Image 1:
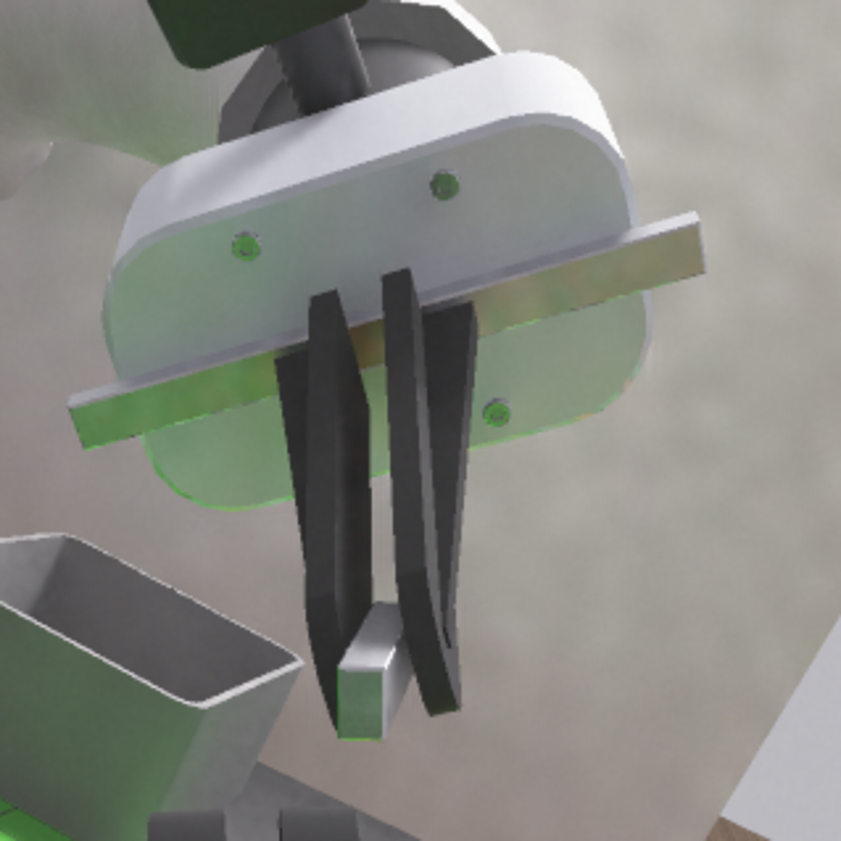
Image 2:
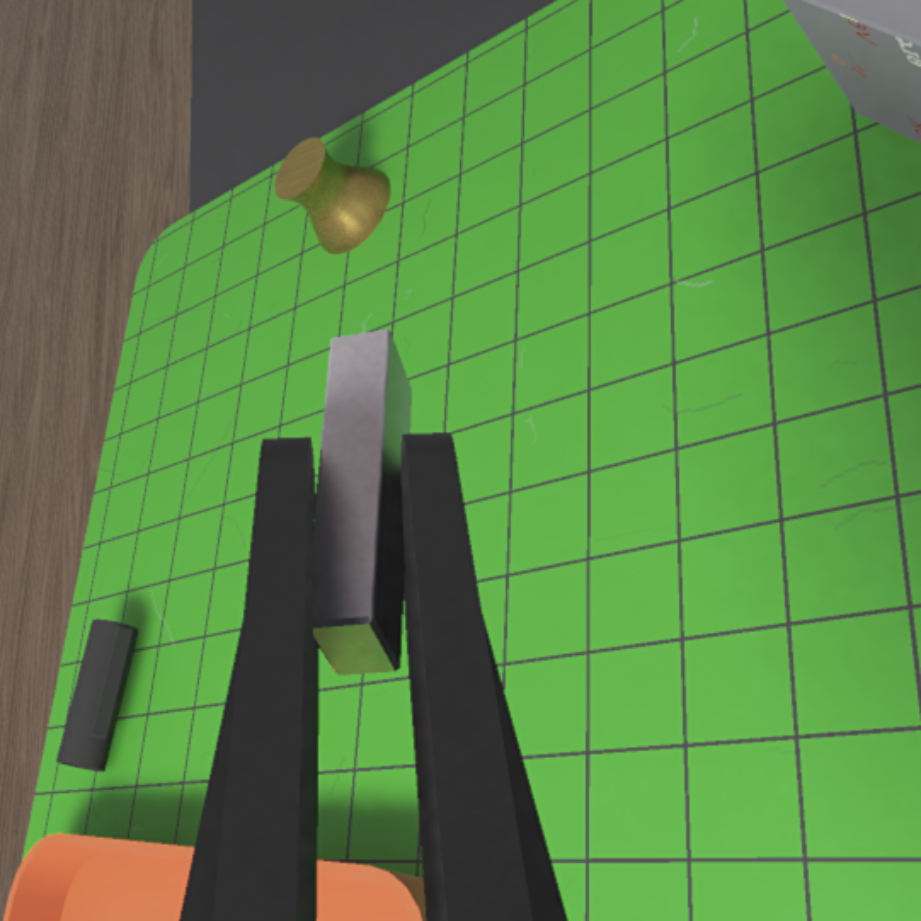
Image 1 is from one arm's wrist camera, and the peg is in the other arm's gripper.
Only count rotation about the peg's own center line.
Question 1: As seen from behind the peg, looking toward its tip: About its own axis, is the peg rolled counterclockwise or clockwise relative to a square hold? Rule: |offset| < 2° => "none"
counterclockwise
